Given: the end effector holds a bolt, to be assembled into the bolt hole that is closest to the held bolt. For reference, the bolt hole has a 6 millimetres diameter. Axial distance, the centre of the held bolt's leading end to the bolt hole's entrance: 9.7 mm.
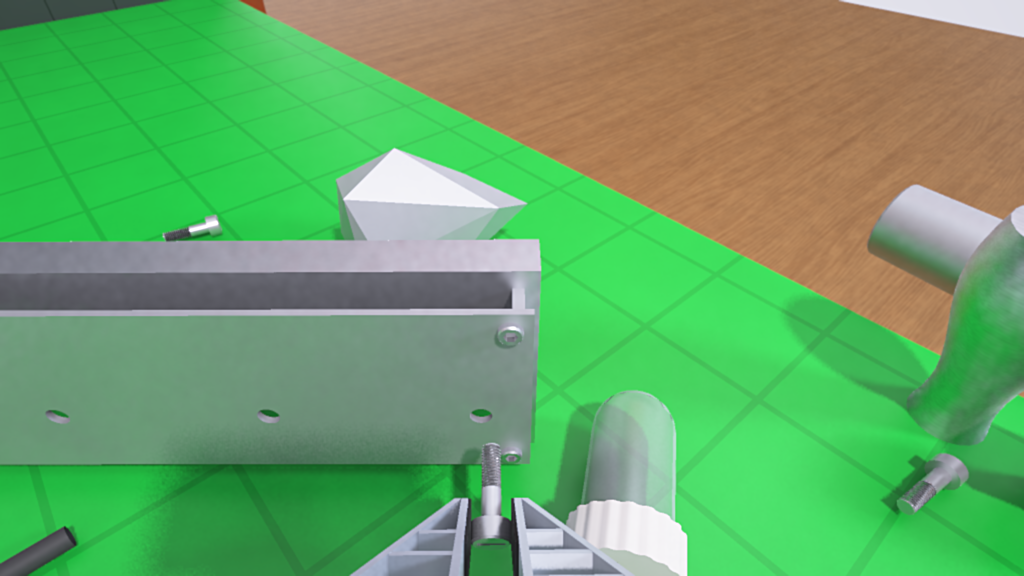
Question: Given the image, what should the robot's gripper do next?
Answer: Tilt the bolt's rear end 8° closer to the camera, pivoting on its leading end. Move the bolt 3.0 mm left. Then slide it straight in.
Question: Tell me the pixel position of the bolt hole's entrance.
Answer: [481, 415]
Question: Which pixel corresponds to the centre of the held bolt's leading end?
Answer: [491, 447]
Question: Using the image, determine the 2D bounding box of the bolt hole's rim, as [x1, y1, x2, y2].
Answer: [469, 409, 492, 422]
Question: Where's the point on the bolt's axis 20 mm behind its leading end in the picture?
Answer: [491, 526]
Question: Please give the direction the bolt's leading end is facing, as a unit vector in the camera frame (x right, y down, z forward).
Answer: [-0.02, -0.75, 0.66]
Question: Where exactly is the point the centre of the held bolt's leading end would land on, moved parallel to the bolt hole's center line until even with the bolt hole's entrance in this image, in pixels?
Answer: [492, 416]
